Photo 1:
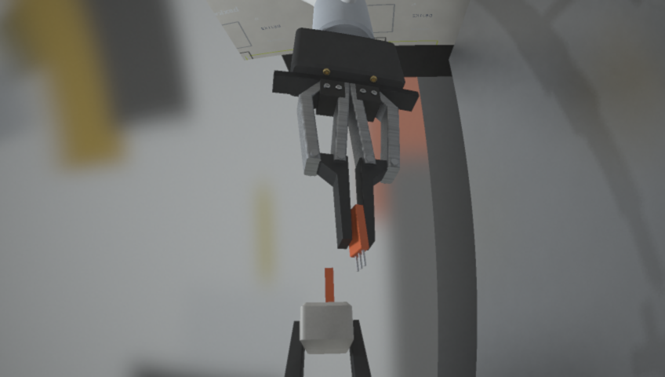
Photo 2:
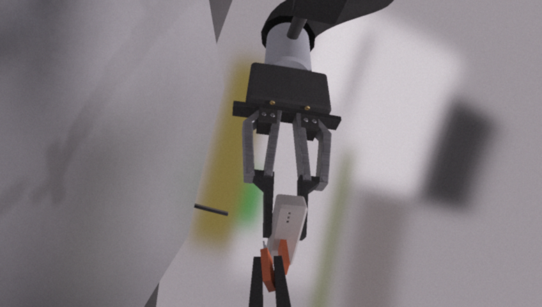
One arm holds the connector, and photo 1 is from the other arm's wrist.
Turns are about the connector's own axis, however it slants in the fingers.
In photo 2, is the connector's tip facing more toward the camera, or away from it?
away
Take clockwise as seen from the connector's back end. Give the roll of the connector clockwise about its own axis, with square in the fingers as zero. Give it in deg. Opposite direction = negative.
-14.5
